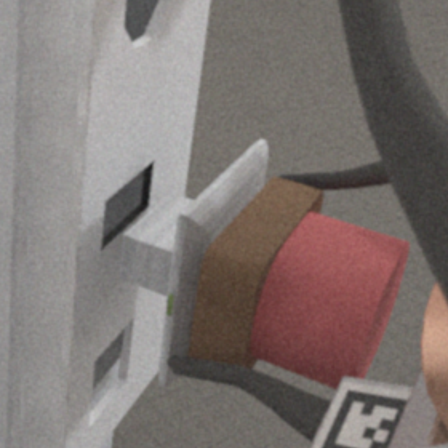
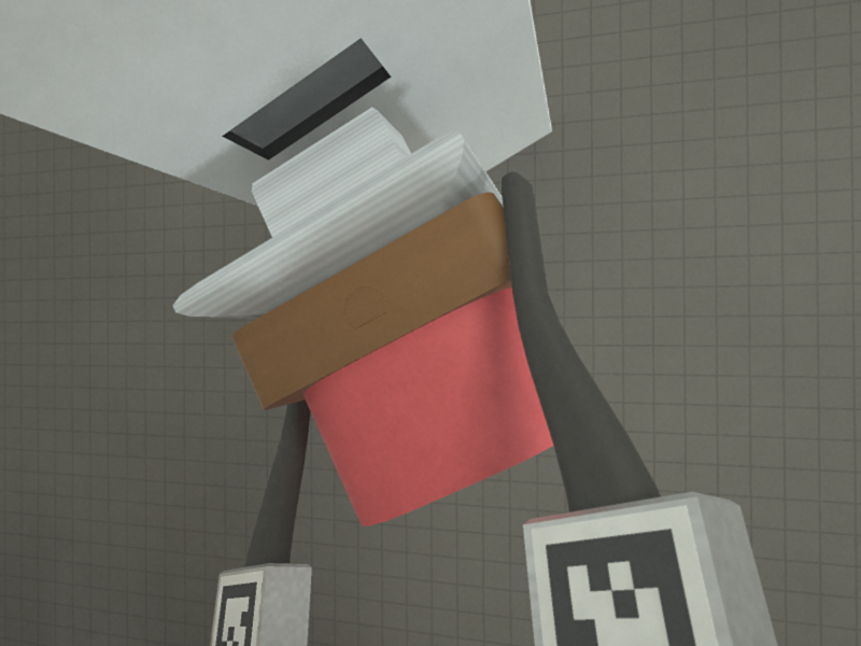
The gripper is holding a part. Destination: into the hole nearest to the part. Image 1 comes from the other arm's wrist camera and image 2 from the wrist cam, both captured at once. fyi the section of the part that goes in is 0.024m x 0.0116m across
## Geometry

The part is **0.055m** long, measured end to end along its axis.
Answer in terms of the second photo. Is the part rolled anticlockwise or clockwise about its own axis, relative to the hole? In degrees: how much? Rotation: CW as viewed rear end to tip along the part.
0°
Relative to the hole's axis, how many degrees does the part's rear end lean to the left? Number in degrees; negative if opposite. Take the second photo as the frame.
1
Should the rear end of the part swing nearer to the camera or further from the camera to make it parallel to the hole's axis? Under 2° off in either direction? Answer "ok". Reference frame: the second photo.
ok
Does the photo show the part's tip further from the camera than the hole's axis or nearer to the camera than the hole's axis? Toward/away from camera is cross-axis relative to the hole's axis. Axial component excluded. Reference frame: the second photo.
Further
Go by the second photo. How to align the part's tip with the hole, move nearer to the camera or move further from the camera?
Nearer
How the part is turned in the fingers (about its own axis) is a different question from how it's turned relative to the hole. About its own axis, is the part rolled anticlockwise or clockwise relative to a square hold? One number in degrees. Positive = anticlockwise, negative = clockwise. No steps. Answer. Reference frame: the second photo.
-27
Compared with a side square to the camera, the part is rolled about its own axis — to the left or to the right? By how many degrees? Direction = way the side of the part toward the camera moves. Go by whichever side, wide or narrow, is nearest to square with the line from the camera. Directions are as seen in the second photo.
Left, 16°
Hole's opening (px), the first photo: (128, 203)
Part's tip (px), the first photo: (144, 234)
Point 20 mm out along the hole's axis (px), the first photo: (207, 229)
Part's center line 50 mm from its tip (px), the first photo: (357, 308)
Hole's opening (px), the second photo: (309, 105)
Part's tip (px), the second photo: (326, 156)
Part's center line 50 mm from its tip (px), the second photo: (459, 435)
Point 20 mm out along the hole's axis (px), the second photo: (366, 215)
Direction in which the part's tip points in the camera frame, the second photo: [-0.43, -0.89, 0.12]
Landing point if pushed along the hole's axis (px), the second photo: (310, 125)
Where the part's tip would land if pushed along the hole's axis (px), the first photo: (121, 226)
